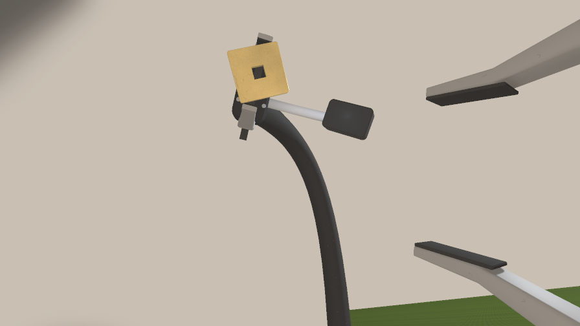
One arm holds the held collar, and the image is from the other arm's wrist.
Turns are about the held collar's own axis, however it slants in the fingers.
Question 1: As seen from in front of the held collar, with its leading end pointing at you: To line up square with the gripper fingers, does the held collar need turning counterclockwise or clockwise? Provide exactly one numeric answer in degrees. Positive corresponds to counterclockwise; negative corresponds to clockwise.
-28
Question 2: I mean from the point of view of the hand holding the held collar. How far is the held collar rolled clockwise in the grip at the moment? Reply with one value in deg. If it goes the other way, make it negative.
28
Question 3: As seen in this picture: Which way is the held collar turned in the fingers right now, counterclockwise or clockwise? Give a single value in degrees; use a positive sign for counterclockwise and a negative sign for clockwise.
28
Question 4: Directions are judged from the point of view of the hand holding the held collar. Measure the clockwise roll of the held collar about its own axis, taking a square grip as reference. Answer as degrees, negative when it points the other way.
28
